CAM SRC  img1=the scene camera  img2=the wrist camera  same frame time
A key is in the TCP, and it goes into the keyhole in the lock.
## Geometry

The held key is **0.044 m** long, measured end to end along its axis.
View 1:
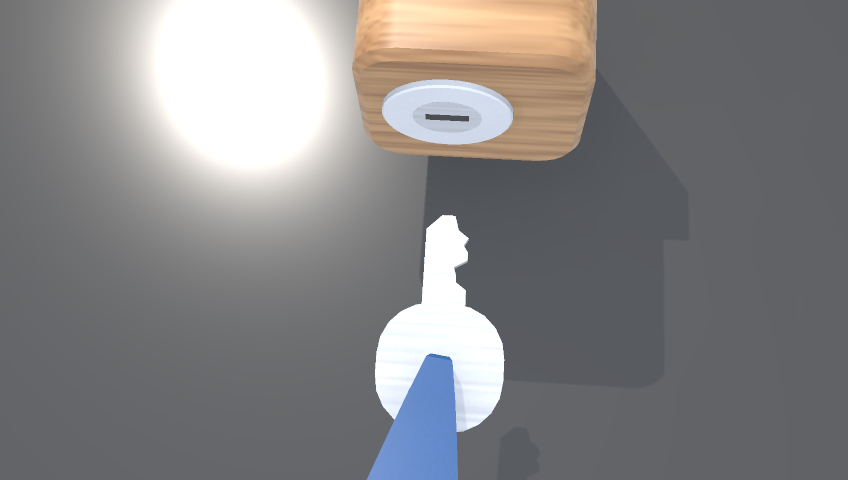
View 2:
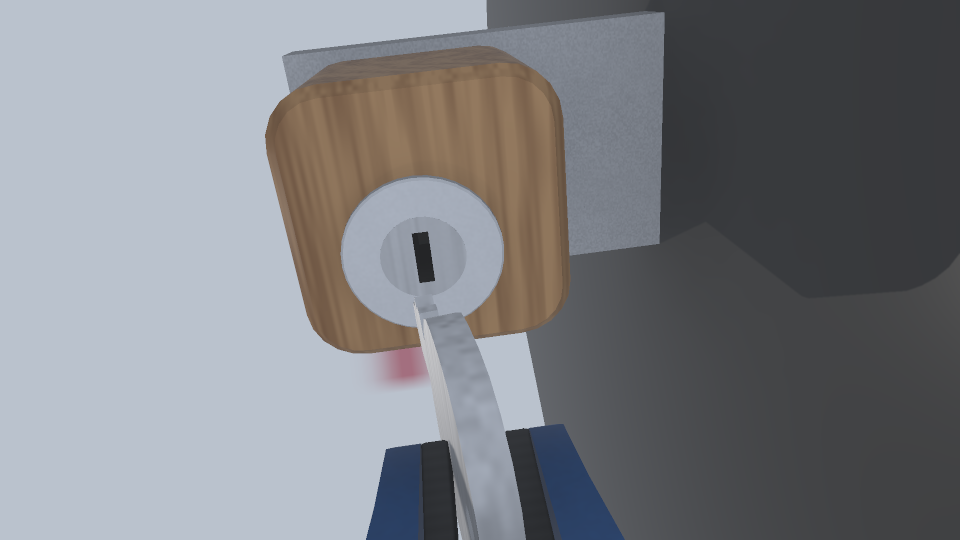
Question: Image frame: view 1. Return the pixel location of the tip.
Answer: (449,216)

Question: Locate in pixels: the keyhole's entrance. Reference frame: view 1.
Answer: (447,117)

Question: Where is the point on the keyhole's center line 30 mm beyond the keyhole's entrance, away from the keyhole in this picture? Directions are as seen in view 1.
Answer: (437,250)

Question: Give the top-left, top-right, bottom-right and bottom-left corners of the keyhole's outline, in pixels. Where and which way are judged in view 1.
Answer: (425,113), (468,115), (468,121), (425,119)

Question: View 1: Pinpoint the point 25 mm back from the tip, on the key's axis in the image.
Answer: (441,337)

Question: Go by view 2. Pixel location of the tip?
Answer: (422,309)

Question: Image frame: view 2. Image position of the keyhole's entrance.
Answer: (423,257)

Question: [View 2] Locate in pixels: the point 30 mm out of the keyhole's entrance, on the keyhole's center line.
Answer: (425,348)

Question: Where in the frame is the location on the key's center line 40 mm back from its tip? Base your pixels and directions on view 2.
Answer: (494,534)

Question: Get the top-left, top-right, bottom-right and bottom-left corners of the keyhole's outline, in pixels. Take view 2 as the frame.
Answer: (411,233), (427,231), (435,280), (419,283)

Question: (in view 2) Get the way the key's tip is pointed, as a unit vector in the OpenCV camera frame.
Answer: [-0.22, -0.38, 0.90]

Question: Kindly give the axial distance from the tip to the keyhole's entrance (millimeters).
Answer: 22.6 mm

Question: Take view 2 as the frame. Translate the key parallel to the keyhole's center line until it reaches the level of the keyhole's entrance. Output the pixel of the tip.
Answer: (421,247)

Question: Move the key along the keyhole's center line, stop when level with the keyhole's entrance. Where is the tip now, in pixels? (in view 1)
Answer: (455,117)

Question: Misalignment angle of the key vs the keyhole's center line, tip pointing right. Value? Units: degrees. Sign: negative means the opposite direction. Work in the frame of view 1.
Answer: 0

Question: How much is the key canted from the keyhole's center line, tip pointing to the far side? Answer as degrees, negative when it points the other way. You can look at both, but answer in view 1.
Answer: -8

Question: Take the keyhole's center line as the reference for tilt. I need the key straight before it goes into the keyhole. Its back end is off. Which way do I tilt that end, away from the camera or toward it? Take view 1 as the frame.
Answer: Toward the camera.

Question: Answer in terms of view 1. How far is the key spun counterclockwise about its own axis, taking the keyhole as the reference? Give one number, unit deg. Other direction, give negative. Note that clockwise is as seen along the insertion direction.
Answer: 0

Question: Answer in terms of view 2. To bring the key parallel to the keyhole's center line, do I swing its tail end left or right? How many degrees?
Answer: Left, 8°

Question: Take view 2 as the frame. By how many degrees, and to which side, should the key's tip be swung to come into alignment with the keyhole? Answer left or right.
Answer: 8 degrees, right
